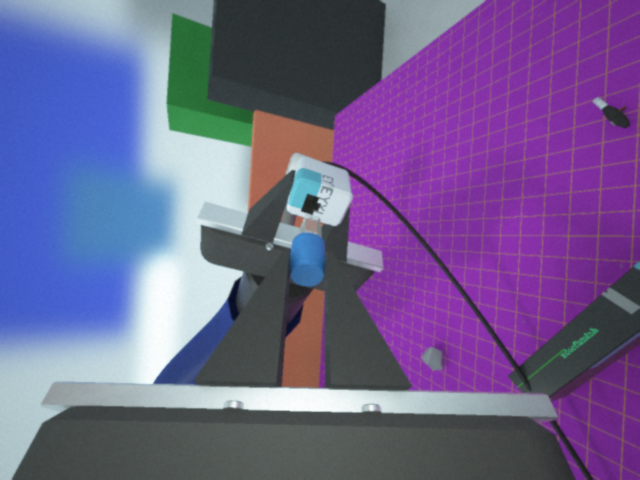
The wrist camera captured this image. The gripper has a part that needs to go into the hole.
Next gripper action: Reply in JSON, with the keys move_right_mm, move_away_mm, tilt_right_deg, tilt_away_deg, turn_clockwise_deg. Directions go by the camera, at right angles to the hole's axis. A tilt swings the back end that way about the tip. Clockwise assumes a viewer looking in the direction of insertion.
{"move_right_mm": 0.1, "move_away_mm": 0.1, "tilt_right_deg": 0, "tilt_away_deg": 0, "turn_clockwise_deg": 0}

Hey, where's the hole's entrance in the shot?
(309, 204)

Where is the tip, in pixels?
(308, 224)

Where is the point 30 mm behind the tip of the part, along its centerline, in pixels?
(307, 268)

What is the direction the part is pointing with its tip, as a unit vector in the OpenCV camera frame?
[0.01, -0.64, 0.77]

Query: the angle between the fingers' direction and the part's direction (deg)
10 degrees

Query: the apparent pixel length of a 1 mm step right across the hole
1.9

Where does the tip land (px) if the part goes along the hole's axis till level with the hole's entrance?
(309, 204)
